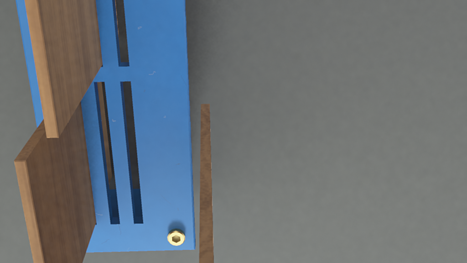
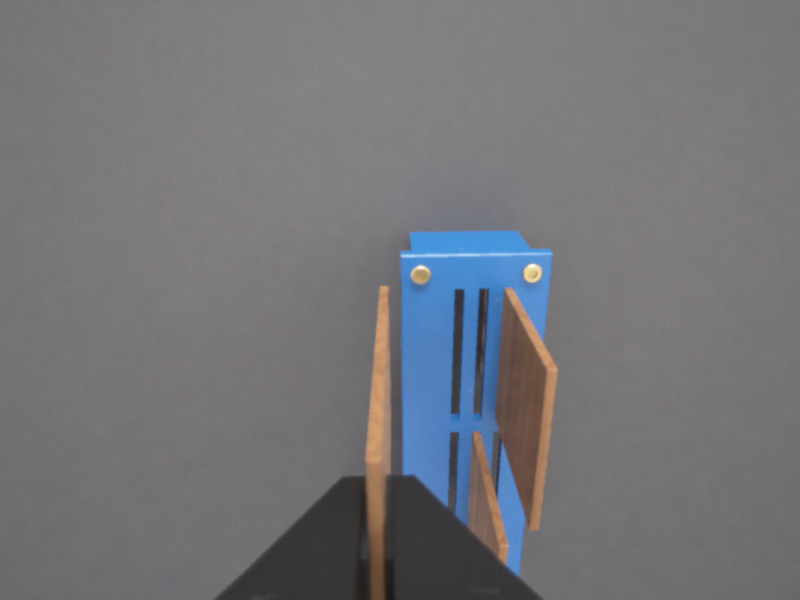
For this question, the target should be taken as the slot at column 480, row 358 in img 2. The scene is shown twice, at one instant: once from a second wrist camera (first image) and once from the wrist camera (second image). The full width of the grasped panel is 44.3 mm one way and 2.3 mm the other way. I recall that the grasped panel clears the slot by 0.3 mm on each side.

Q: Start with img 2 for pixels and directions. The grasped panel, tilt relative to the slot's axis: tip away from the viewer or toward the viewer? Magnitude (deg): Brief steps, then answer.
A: If it were straight, the grasped panel would be seen about 29° from end-on
It's seen about 27° from end-on
Its back end leans 29 - 27 = 2° toward the viewer, so its tip points away from the viewer
So: Away, 2 deg

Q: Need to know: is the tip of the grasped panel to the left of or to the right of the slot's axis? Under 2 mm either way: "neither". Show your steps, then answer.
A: Tip at [385, 359], slot at [480, 358]
Gap along the axis ≈ 6.1 mm
Pushed straight in, it lands at [385, 348]
Its miss has a component of 91.8 px to the left
Scale that way ≈ 3.37 px/mm
Offset = 91.8 / 3.37 = 27.2 mm
So: Left

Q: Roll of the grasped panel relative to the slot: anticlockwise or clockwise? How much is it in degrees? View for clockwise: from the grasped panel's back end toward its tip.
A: 0 deg

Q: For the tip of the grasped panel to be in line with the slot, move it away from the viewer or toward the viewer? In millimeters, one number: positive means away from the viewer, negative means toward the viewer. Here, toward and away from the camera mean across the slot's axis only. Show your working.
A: Img 2: tip at [385, 359], slot at [480, 358]
Img 1: tip at [207, 177], slot at [107, 157]
Let g be the gap along the axis, d the offset away from img 2's camera, and s the offset to the right in img 2
s ≈ -27.2 mm
In img 2 it looks -7.5 mm out along the axis: 0.51 g + 0.85 d + 0.14 s = -7.5
In img 1 it looks -4.0 mm out along the axis: 0.48 g - 0.74 d + 0.47 s = -4.0
Solving: g = 6.0 mm, d = -8.0 mm
So: 8.0
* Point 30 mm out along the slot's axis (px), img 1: [85, 215]
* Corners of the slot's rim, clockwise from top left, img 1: [93, 81], [104, 81], [120, 224], [110, 224]
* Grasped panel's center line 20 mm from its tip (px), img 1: [208, 219]
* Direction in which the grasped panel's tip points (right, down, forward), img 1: [-0.04, -0.45, 0.89]
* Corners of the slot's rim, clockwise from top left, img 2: [479, 288], [489, 288], [481, 420], [472, 421]
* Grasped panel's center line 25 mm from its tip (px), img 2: [384, 406]
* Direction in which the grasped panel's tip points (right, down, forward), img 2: [-0.01, -0.36, 0.93]
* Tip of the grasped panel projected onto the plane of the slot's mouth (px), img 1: [207, 166]

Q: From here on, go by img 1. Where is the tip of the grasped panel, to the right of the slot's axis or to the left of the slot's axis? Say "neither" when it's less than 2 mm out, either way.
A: Right

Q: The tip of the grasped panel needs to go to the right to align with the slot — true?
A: No
